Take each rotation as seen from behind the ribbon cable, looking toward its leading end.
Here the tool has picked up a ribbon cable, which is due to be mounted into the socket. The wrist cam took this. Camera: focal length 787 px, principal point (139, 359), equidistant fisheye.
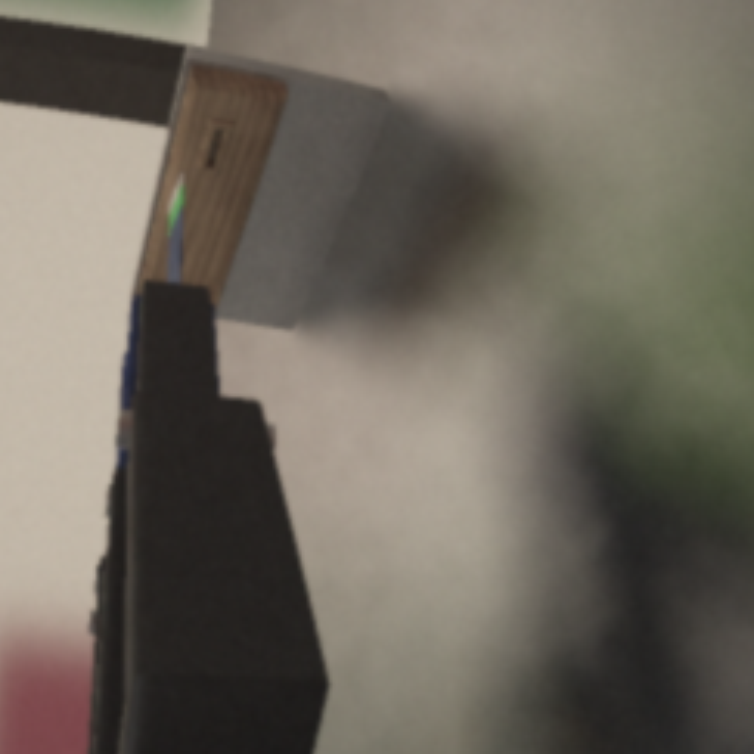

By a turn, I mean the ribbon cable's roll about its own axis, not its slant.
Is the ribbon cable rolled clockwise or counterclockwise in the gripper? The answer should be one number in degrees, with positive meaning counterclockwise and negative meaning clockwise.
-7.7
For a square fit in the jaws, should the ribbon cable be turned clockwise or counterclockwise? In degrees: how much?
7.7° counterclockwise
